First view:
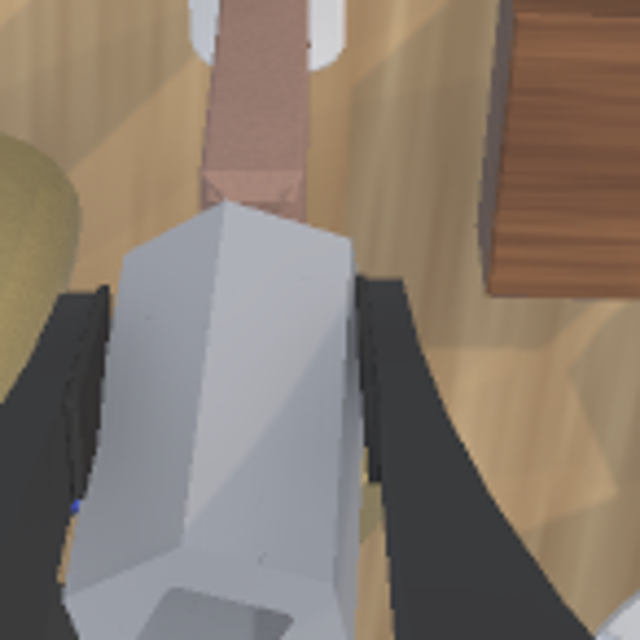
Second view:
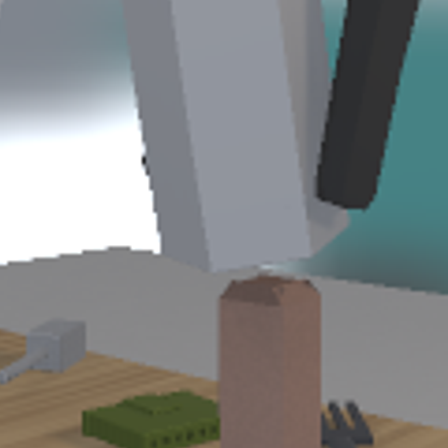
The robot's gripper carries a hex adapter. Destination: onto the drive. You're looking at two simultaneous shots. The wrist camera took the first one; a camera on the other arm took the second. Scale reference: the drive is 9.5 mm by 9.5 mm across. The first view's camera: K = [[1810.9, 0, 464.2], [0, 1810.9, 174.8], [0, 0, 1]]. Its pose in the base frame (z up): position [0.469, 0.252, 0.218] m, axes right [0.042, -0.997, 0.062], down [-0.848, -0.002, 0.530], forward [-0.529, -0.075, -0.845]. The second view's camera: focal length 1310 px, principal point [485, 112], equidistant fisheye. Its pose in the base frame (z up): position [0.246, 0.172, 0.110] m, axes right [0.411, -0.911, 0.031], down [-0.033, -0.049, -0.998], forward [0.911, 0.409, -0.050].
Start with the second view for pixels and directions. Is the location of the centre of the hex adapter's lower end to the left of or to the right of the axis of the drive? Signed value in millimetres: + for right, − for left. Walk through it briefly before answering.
Leading end at [255, 241], drive at [270, 280]
Gap along the axis ≈ 5.2 mm
Pushed straight on, it lands at [255, 284]
Its miss has a component of 15.1 px left
Scale that way ≈ 8.23 px/mm
Offset = 15.1 / 8.23 = 1.8 mm
=> -1.8
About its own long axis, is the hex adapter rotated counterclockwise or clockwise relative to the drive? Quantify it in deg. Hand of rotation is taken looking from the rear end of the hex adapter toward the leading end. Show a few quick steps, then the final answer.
Across its leading end, its midline runs from [186, 265] to [321, 219]
Matched to the drive, that would run from [208, 269] to [299, 216]
So it's rolled about 22° clockwise
=> 22° clockwise
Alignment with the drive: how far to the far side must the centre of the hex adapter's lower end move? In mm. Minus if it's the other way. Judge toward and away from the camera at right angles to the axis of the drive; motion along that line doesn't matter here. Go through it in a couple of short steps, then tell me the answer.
The second view: leading end at [255, 241], drive at [270, 280]
The first view: leading end at [249, 288], drive at [252, 227]
Let g be the gap along the axis, d the offset away from the second view's camera, and s the offset to the right in the second view
s ≈ -1.8 mm
In the second view it looks 4.6 mm out along the axis: 0.98 g + 0.18 d = 4.6
In the first view it looks 5.4 mm out along the axis: 0.56 g - 0.65 d - 0.51 s = 5.4
Solving: g = 5.1 mm, d = -2.5 mm
=> 2.5
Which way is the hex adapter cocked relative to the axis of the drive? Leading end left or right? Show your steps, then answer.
Leading end at [255, 241]
20 mm back along its center line: [232, 78]
If it were straight, that would be at [258, 74]
The difference has a component of 26.3 px left
At about 8.49 px/mm, that's 26.3 / 8.49 = 3.1 mm
Its rear end leans asin(3.1 / 20) = 9° that way, so its leading end points right
=> Right
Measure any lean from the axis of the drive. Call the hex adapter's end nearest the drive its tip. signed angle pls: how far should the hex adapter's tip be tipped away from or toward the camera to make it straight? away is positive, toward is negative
-9°
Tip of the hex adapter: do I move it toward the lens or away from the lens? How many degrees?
Toward the lens, 9°
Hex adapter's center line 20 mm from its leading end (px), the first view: [229, 472]
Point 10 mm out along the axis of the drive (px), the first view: [248, 292]
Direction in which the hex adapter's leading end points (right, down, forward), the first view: [-0.01, -0.69, 0.72]
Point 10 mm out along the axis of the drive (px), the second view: [271, 199]
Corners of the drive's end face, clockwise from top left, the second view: [226, 281], [262, 272], [314, 279], [279, 288]
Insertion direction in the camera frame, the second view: [-0.03, 1.00, 0.05]
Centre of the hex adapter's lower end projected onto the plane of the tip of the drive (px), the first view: [251, 255]
